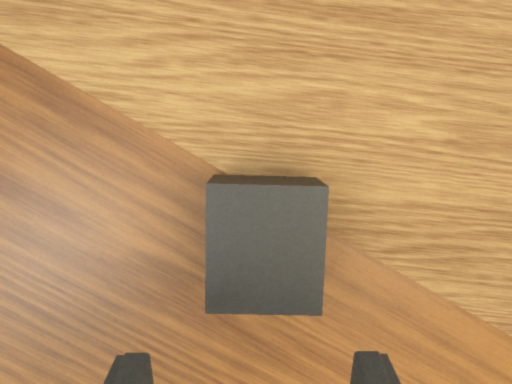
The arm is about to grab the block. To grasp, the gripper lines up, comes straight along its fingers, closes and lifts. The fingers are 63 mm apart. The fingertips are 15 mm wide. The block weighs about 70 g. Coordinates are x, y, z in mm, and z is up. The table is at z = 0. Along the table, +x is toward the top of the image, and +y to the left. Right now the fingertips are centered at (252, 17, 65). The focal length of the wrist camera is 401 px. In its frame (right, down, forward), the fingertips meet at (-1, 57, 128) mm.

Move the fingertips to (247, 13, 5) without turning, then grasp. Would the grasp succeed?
No

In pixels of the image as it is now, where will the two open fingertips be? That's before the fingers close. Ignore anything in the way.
(192, 307) and (326, 307)

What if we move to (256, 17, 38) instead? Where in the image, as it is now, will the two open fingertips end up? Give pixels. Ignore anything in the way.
(169, 322) and (334, 321)

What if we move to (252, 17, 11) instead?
(182, 301) and (321, 300)
